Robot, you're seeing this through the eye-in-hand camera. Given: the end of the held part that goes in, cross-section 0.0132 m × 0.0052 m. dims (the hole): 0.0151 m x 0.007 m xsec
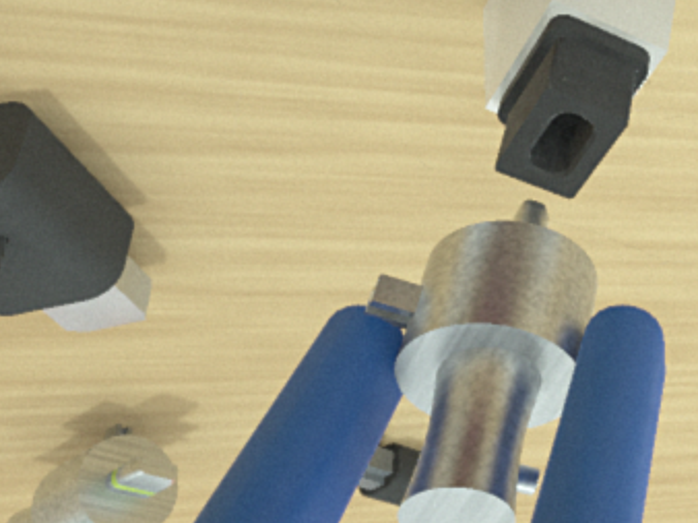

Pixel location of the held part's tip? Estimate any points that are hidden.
[525, 220]
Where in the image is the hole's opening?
[560, 146]
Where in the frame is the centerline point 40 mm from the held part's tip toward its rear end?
[471, 453]
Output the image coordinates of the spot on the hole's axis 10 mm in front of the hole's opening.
[550, 192]
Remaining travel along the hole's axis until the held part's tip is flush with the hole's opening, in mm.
10 mm
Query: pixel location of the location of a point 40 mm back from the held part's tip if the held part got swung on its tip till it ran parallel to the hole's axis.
[471, 453]
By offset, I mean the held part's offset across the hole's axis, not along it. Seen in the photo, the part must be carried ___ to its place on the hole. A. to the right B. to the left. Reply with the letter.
A
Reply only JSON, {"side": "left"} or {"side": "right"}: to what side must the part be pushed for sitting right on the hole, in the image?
{"side": "right"}
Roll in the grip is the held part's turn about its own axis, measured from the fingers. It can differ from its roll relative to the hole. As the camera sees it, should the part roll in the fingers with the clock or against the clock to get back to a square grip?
against the clock
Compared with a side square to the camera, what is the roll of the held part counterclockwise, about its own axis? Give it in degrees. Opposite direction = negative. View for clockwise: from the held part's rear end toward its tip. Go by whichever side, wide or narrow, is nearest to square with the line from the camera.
-12
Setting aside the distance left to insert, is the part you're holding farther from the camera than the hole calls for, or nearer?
Farther
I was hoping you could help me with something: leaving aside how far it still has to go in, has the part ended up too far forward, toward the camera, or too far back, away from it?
back
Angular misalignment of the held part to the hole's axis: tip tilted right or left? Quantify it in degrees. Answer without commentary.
0 degrees
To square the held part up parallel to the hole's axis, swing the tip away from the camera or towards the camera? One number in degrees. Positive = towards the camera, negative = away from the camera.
0
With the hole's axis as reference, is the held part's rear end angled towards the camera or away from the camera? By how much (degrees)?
0 degrees
